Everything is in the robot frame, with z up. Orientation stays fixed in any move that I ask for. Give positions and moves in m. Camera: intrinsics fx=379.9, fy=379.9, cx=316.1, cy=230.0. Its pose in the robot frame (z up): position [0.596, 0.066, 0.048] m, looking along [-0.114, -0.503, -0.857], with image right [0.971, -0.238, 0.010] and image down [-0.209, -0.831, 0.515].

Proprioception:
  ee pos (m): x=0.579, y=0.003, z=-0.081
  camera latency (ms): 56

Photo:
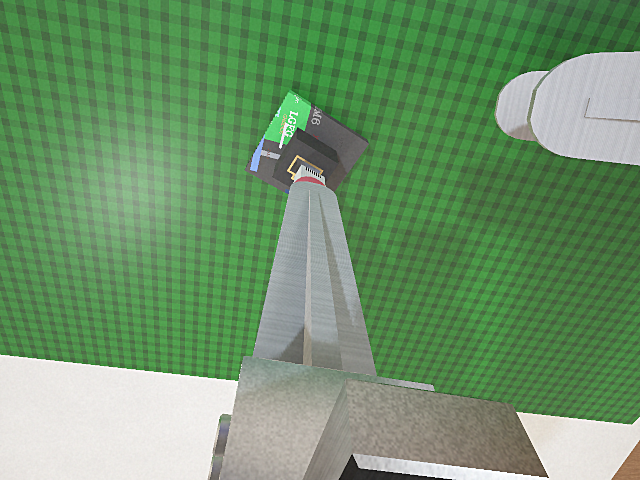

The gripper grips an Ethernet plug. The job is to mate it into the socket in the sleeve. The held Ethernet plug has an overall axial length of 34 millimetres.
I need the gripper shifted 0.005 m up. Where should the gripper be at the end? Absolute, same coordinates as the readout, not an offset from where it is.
x=0.579, y=0.003, z=-0.076
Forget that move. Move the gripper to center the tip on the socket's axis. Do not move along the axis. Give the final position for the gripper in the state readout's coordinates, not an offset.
x=0.577, y=0.005, z=-0.081
